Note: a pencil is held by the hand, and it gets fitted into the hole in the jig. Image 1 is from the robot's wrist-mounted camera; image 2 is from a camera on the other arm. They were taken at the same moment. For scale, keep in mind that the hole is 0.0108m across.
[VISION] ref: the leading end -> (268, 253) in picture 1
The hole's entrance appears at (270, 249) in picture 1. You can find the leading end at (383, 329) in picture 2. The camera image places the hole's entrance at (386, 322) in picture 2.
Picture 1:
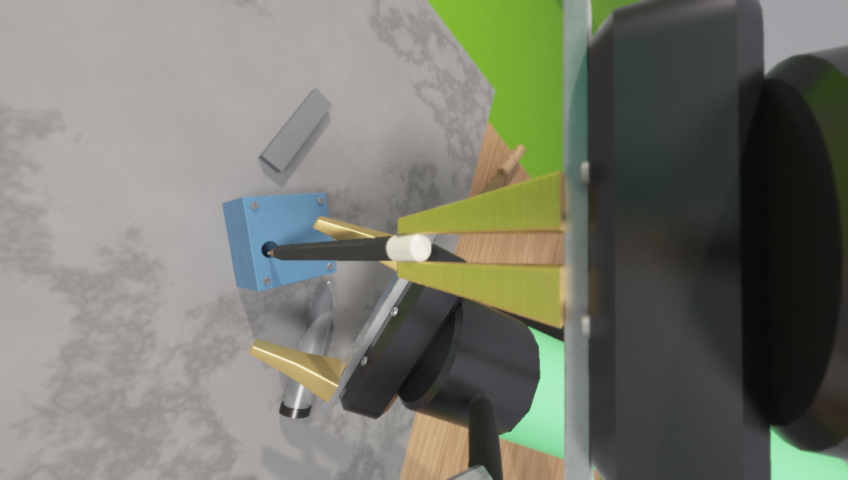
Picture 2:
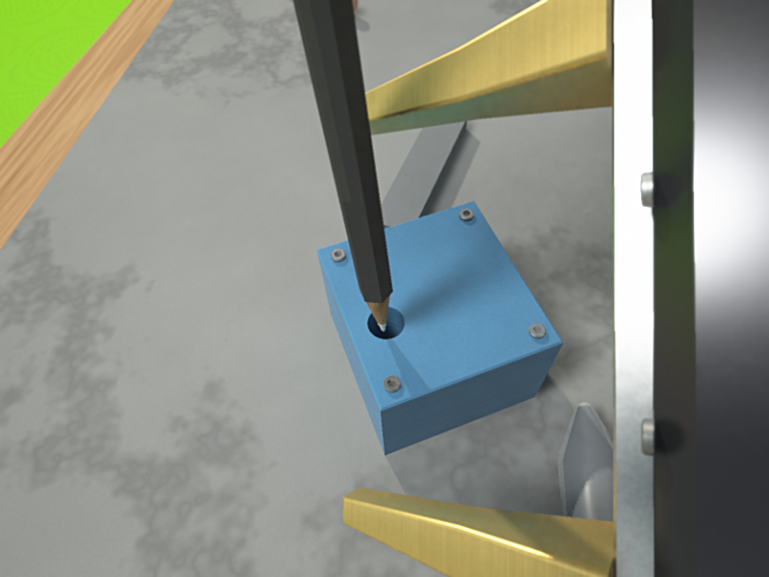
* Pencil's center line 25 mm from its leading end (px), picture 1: (283, 252)
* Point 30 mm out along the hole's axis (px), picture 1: (292, 250)
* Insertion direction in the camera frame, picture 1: [-0.72, 0.01, 0.69]
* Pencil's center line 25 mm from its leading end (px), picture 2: (374, 278)
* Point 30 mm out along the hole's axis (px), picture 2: (382, 260)
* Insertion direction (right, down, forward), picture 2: [0.02, 0.54, 0.84]
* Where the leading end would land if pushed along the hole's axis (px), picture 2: (383, 330)
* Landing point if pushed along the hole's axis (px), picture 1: (268, 253)
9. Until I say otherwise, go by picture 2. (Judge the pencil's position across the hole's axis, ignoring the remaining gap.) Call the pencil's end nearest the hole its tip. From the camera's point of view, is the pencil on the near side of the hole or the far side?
The near side.
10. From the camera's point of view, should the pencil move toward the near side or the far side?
Toward the far side.
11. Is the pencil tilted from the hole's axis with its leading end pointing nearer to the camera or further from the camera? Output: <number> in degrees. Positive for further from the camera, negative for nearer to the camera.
-1
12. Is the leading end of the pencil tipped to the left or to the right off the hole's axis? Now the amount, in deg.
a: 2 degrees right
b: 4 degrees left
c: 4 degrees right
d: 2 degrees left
c
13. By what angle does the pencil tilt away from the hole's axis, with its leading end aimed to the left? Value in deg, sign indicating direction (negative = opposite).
-4
